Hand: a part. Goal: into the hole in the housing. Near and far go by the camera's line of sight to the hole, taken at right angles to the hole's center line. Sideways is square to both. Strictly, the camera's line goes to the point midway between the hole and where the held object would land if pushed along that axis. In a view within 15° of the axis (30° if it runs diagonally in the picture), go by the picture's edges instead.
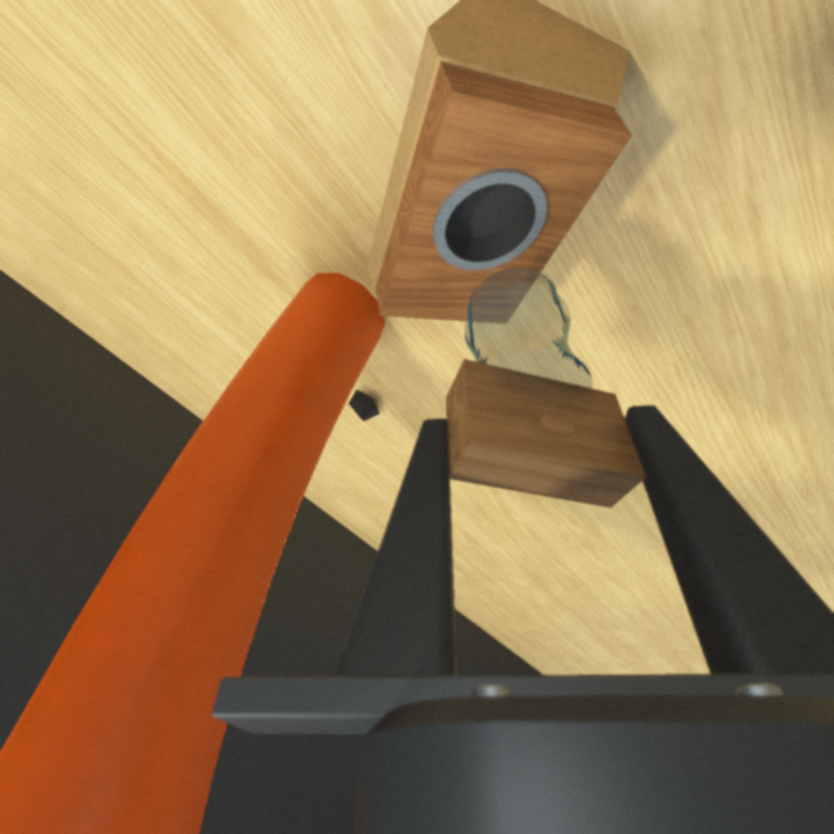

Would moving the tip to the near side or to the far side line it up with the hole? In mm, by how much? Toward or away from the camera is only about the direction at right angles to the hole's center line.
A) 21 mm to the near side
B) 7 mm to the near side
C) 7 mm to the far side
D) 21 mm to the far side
B
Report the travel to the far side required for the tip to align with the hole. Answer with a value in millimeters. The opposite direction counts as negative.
-7
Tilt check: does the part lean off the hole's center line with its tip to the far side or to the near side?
far side
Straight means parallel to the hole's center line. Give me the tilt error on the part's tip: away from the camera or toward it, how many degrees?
Away from the camera, 17°
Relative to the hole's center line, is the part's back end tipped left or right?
left
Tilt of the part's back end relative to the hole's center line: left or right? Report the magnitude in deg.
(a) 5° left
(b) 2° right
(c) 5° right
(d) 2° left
a
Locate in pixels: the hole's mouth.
(490, 226)
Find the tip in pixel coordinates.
(511, 306)
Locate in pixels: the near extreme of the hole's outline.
(477, 189)
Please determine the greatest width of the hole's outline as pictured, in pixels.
97
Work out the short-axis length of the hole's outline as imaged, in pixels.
70
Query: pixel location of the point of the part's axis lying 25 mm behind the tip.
(521, 354)
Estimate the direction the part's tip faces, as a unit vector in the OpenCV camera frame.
[0.02, -0.74, 0.67]
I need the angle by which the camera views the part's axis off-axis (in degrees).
36
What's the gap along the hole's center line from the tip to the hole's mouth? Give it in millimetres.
31 mm
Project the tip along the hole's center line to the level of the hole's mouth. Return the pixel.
(488, 242)
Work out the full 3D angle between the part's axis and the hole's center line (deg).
18
